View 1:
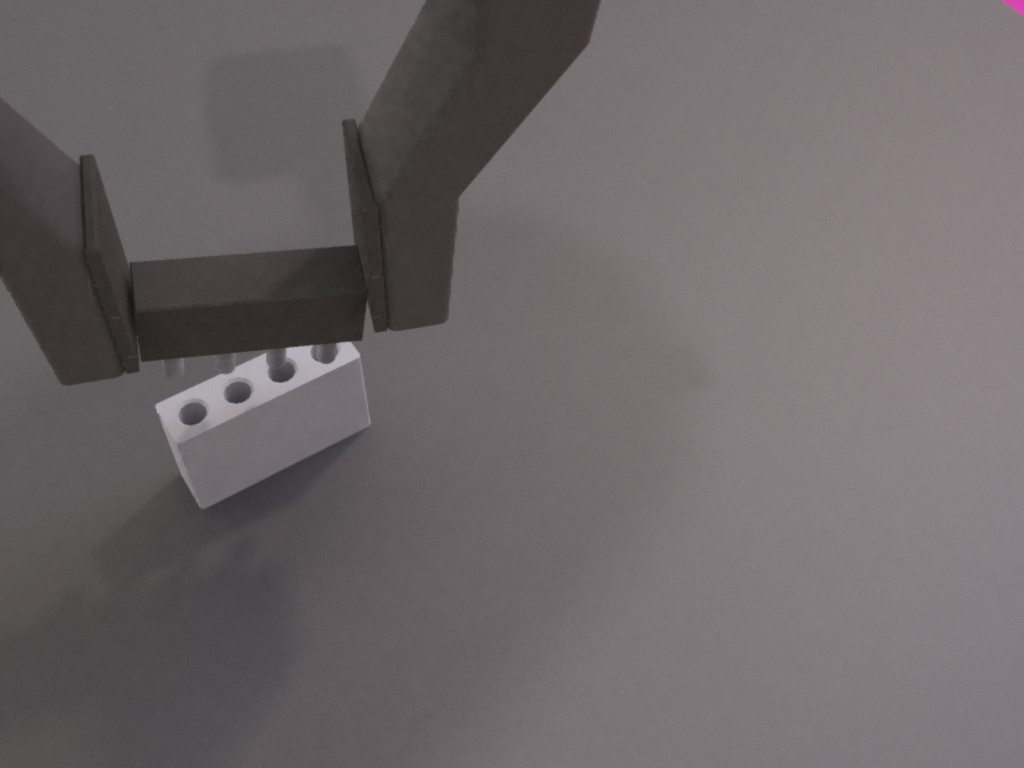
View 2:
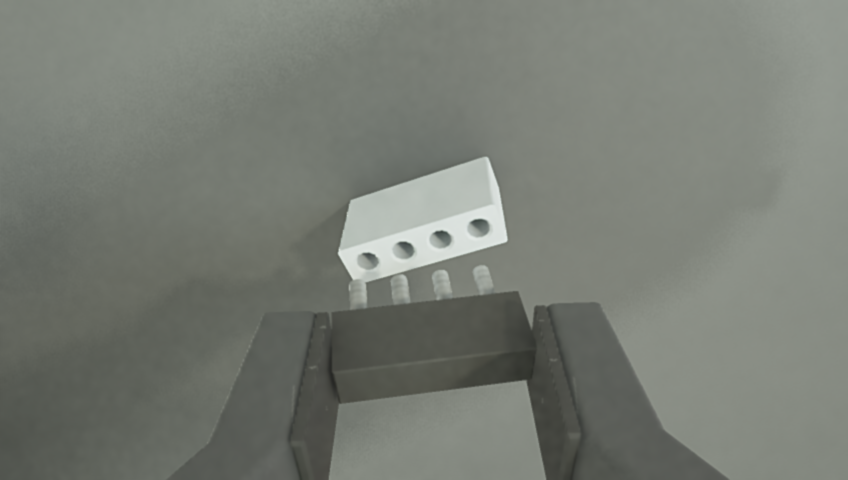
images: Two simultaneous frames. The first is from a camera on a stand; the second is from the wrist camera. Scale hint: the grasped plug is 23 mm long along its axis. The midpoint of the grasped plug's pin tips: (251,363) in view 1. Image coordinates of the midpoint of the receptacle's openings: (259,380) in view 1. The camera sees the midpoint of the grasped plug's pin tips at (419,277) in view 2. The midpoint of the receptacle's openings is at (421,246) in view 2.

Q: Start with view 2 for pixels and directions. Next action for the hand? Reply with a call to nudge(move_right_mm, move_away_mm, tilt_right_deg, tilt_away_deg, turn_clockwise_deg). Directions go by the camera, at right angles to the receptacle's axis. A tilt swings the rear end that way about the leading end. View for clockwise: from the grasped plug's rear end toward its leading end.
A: nudge(0.2, -2.2, -9, -6, -19)
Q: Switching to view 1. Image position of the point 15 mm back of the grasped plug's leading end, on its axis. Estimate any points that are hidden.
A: (250,308)
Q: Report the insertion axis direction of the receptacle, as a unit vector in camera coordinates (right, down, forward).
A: [0.00, 0.61, 0.80]
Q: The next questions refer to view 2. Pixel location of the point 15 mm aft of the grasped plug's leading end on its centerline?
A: (430,338)
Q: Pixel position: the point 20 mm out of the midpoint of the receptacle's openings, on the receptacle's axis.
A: (419,314)
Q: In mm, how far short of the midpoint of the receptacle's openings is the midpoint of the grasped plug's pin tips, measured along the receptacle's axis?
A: 7.3 mm
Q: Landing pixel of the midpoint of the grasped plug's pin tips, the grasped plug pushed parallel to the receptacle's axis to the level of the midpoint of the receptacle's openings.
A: (420,255)
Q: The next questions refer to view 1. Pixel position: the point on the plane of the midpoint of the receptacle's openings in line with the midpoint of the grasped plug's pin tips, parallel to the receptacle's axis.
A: (258,390)
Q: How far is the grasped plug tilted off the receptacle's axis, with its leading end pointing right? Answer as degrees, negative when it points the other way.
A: -8
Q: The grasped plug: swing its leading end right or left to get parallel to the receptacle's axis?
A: Right
